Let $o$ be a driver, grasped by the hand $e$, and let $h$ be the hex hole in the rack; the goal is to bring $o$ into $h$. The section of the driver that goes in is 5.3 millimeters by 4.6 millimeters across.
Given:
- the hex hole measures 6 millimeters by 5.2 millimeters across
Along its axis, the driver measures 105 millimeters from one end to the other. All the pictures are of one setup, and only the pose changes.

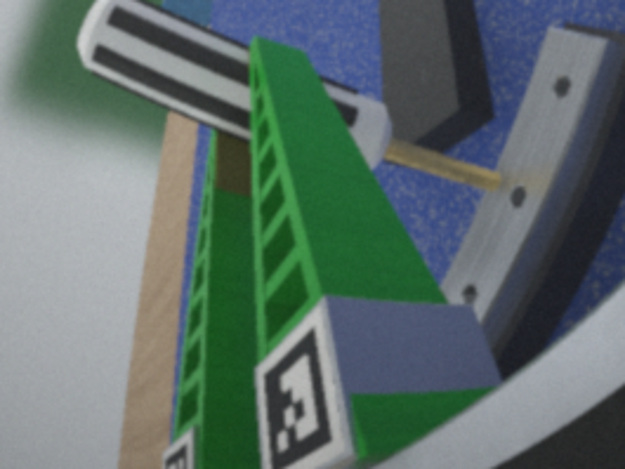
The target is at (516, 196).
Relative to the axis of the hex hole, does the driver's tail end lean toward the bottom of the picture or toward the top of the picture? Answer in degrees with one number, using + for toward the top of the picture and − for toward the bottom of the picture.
6
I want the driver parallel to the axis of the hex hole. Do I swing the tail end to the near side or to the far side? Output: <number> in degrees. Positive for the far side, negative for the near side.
-9

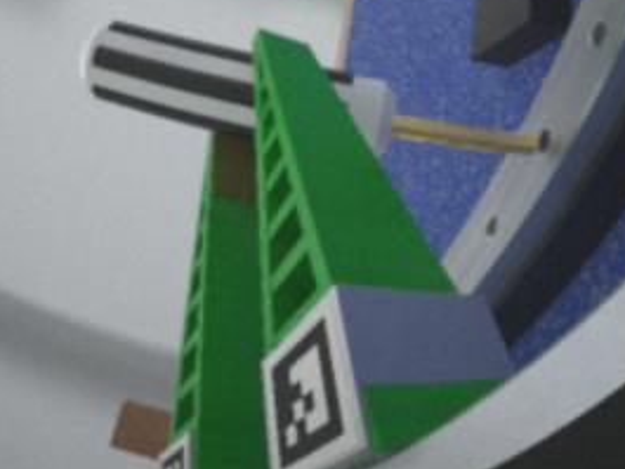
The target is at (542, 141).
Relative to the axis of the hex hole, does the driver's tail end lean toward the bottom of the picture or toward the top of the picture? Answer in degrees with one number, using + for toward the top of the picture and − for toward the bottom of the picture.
-3
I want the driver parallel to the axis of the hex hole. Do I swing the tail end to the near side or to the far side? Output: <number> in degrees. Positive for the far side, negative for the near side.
-9

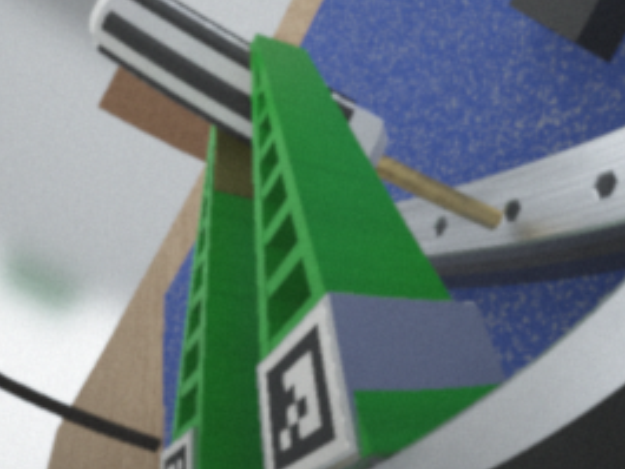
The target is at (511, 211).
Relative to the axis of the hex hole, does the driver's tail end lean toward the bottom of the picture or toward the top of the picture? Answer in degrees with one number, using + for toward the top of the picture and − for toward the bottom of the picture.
4
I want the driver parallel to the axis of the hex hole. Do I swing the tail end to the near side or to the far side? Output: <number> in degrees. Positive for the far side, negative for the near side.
-15

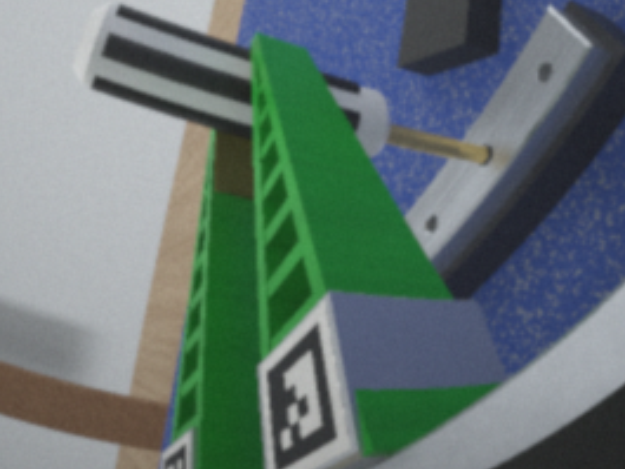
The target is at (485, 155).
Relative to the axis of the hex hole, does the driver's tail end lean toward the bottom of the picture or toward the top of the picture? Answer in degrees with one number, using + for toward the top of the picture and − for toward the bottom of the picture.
0
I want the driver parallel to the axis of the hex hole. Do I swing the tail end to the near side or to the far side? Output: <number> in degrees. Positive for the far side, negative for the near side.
0

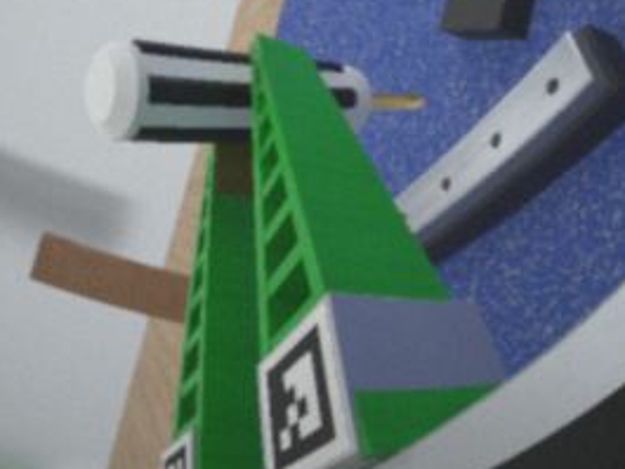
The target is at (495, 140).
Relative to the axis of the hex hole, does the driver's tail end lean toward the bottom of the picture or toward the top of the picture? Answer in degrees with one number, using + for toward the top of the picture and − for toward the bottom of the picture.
-10
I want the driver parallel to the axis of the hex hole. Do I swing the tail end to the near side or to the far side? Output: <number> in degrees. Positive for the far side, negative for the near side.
29

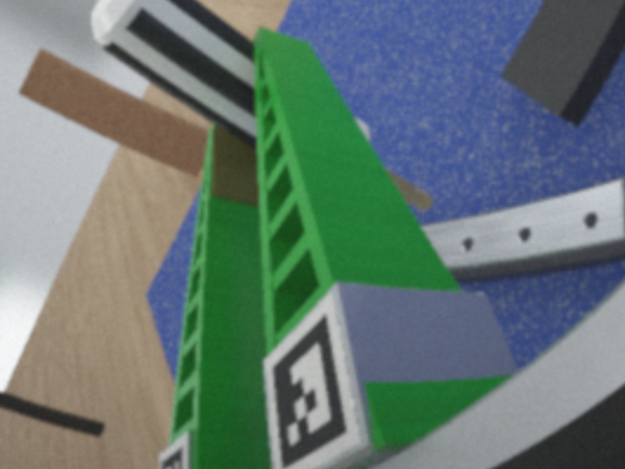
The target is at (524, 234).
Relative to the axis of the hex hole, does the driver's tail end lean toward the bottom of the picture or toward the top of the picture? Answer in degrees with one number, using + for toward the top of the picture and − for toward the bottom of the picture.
8
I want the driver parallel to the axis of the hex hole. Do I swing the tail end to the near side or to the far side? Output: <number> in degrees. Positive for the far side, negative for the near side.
7

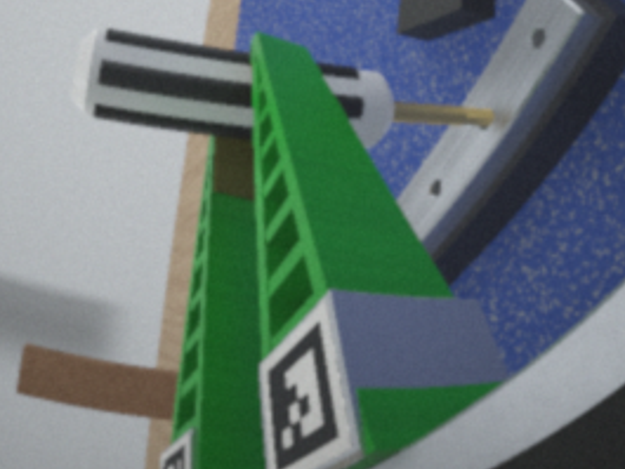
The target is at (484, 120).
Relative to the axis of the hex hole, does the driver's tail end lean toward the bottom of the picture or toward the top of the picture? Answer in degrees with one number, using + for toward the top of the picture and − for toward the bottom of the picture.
-5
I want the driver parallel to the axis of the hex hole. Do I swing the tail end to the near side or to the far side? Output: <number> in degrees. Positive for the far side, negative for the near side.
0
